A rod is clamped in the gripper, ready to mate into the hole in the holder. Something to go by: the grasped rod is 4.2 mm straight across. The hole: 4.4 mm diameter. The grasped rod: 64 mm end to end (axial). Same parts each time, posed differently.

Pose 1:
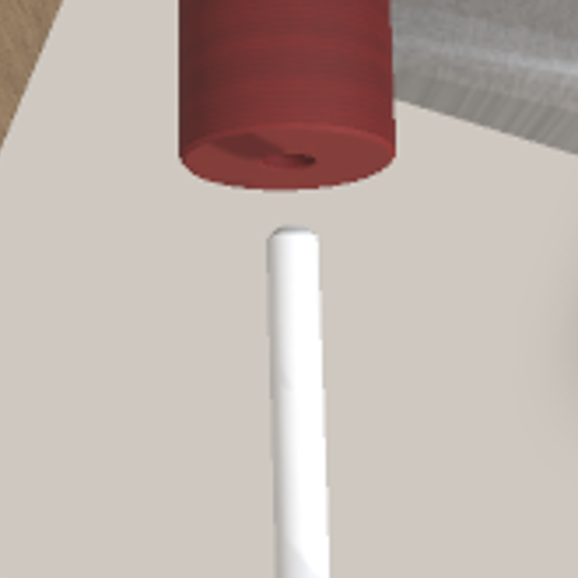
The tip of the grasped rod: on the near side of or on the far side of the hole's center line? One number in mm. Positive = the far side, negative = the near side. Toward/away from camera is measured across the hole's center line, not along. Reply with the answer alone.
1.0
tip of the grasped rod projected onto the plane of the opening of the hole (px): [290, 166]
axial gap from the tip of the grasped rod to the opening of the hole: 5.3 mm

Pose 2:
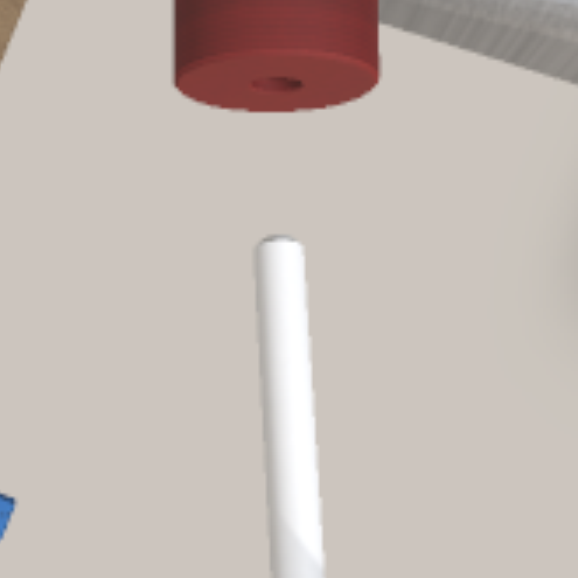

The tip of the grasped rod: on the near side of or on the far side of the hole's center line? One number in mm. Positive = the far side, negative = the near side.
0.1
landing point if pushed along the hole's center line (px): [275, 85]
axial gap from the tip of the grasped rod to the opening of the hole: 13.2 mm

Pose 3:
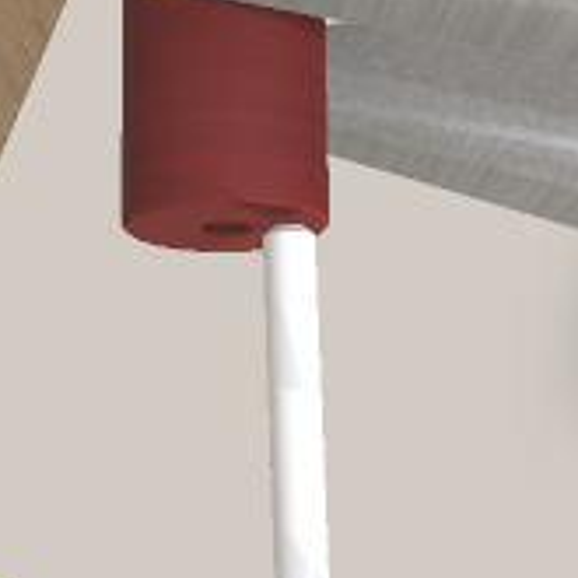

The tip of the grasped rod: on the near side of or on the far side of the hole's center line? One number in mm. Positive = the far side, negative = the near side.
-4.9
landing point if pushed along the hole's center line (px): [288, 213]
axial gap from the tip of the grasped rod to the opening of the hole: 1.2 mm

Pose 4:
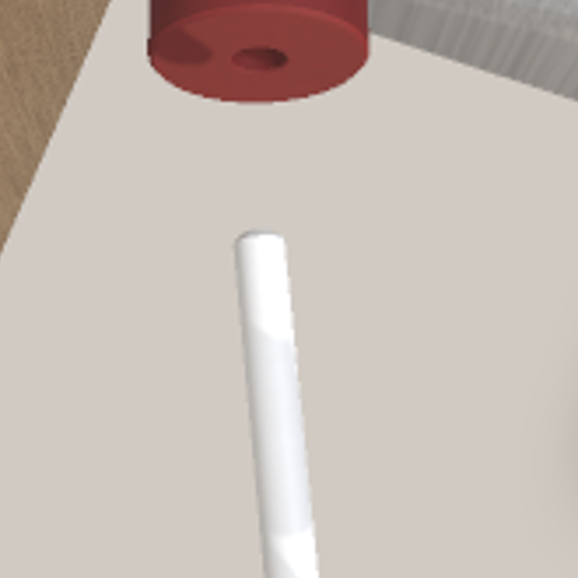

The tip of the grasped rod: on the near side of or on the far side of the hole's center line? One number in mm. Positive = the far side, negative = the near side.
7.0
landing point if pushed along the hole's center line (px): [255, 96]
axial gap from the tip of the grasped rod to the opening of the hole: 12.0 mm

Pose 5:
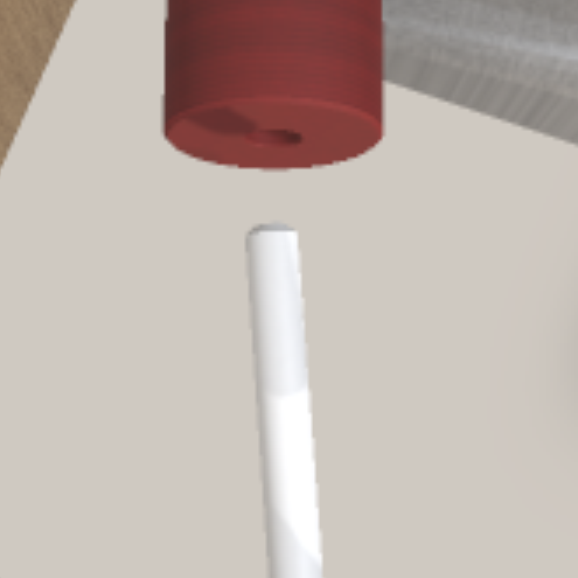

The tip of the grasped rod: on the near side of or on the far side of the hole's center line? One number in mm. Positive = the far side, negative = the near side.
1.8
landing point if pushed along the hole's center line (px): [270, 145]
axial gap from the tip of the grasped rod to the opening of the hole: 6.7 mm

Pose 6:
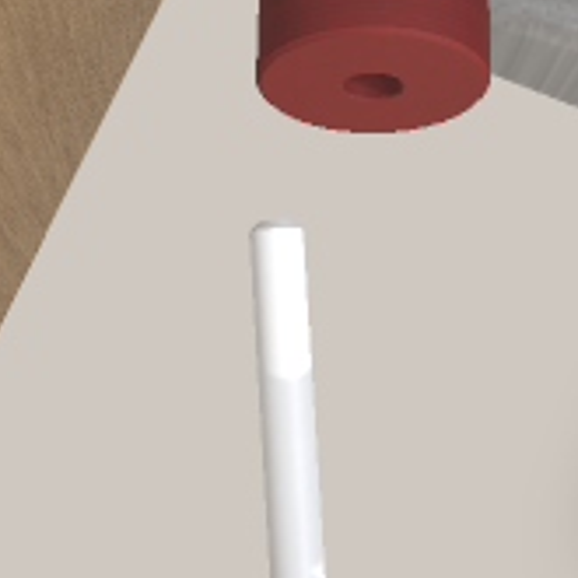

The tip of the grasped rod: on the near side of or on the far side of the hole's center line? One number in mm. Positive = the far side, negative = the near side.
6.2
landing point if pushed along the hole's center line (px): [278, 120]
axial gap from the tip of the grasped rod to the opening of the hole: 8.5 mm

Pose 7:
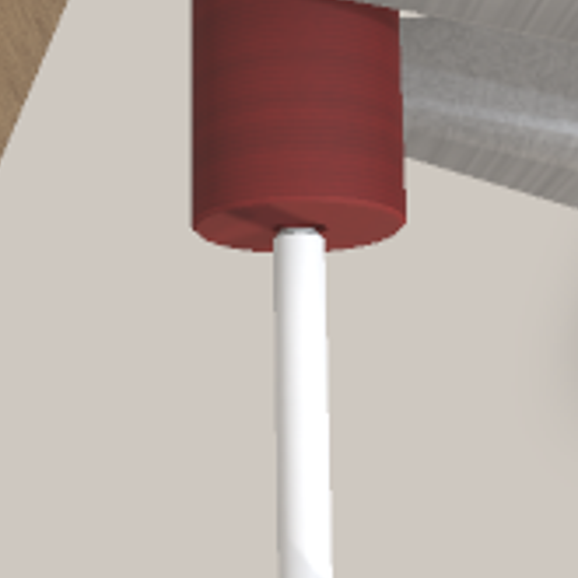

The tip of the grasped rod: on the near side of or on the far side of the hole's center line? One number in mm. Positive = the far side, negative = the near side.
0.0
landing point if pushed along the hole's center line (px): [298, 229]
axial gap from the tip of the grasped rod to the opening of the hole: 0.1 mm

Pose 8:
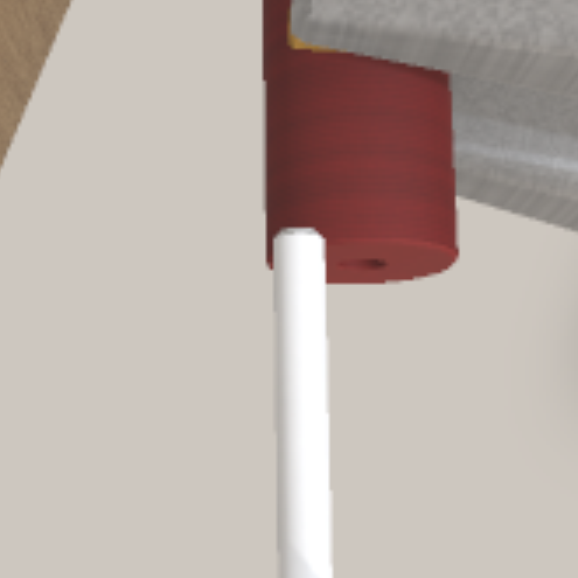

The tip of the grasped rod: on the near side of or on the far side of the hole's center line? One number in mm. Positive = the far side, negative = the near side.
-14.6
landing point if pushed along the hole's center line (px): [298, 226]
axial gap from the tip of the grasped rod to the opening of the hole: 0.4 mm
